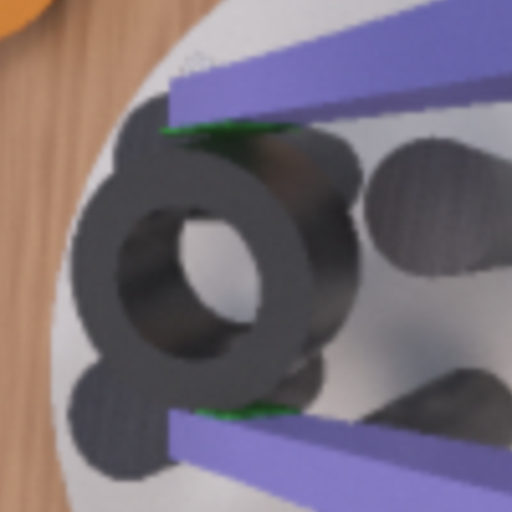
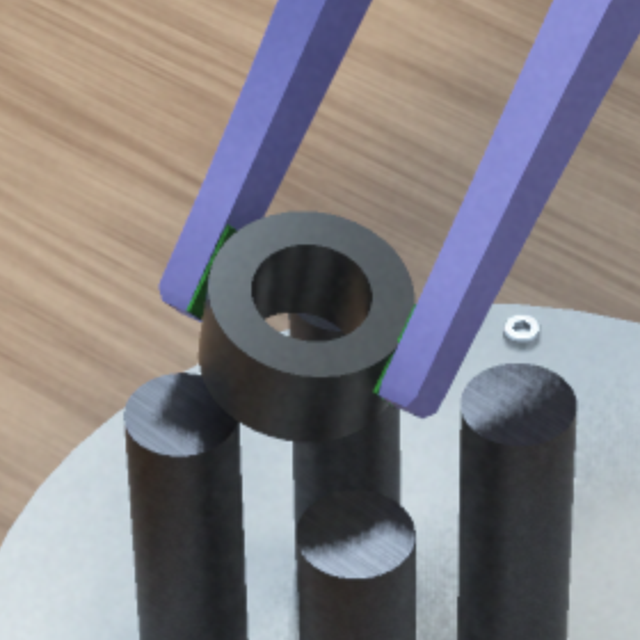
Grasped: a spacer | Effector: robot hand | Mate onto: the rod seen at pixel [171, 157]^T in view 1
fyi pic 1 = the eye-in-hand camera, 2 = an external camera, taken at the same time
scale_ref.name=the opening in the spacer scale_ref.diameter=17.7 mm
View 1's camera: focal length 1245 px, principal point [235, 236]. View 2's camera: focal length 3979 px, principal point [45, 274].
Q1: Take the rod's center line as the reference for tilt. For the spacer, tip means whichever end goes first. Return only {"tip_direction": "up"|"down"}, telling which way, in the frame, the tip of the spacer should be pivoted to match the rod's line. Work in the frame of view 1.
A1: {"tip_direction": "down"}
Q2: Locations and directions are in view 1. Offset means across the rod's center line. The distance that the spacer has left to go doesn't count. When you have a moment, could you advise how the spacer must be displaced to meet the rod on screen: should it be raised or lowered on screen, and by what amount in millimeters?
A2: Raised, 11.7 mm
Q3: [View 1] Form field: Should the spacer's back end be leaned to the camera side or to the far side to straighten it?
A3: The back end should be leaned 3° to the camera side.
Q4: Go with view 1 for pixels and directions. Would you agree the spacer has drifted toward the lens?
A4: Yes
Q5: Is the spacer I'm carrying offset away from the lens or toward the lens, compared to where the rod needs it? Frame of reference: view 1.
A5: It's offset toward the lens.
